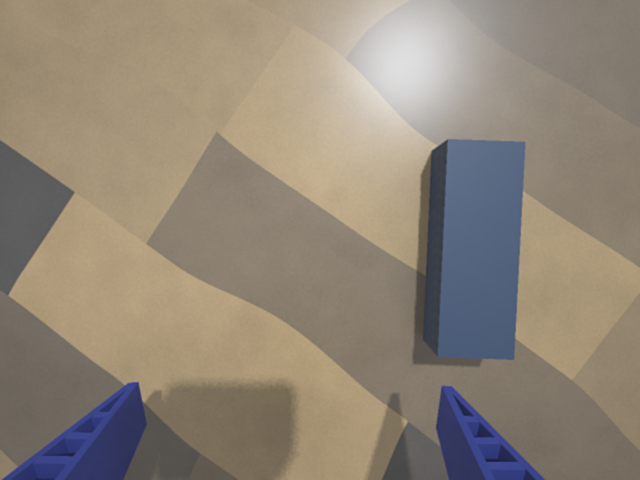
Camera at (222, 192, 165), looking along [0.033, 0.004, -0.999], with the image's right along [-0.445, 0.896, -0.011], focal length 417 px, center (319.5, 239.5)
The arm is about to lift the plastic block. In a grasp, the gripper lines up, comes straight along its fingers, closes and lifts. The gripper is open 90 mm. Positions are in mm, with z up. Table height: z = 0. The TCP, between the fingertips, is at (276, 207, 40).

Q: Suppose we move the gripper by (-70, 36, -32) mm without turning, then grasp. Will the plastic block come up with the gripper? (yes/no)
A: yes

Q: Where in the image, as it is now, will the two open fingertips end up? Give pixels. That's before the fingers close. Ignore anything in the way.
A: (344, 246) and (585, 248)

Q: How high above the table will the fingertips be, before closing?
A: 8 mm

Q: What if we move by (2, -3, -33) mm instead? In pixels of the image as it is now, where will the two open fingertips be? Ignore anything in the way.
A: (171, 370) and (405, 372)
